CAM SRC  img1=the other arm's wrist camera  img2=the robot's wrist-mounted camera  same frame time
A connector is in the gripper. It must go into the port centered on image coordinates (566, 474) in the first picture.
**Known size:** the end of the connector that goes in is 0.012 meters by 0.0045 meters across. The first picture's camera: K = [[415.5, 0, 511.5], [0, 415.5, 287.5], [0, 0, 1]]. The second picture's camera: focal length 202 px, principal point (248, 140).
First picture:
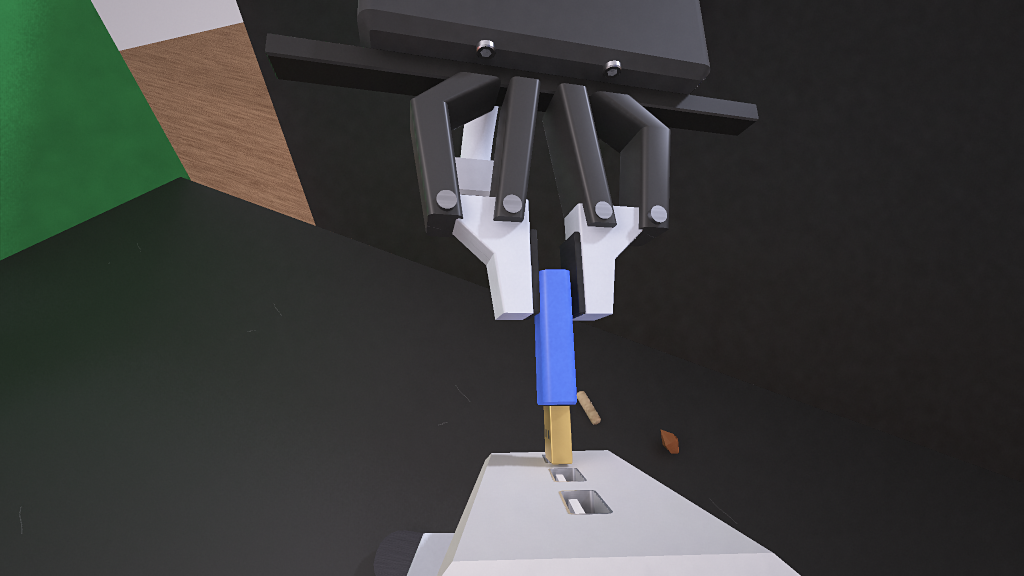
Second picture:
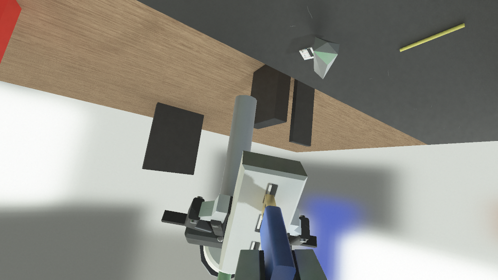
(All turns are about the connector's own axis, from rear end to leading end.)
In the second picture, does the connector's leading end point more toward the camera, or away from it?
away
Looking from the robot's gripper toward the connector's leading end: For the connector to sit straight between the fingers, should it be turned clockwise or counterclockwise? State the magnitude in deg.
11° counterclockwise
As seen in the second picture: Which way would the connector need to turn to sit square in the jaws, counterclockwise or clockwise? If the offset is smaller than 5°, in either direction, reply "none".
counterclockwise
